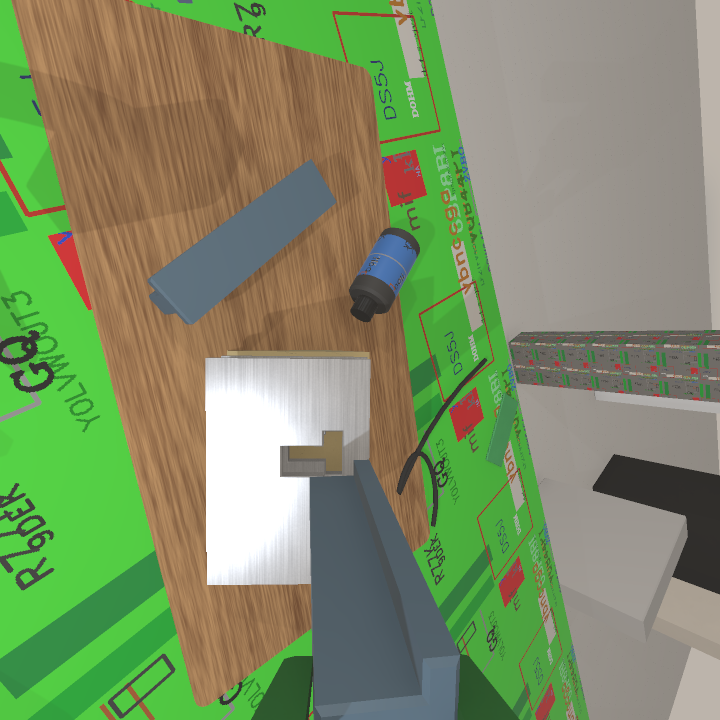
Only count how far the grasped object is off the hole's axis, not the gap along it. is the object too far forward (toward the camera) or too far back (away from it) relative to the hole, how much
too far back, 8.7 mm
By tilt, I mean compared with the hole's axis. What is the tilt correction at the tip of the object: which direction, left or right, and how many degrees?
Right, 5.6°
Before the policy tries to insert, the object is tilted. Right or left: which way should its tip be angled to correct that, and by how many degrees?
Right, 5.6 degrees
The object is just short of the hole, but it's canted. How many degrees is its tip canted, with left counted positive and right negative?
+5.6°
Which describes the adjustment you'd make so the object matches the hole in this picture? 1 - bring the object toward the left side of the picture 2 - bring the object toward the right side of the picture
1
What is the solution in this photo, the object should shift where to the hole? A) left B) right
A
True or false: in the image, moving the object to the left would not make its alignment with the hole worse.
True
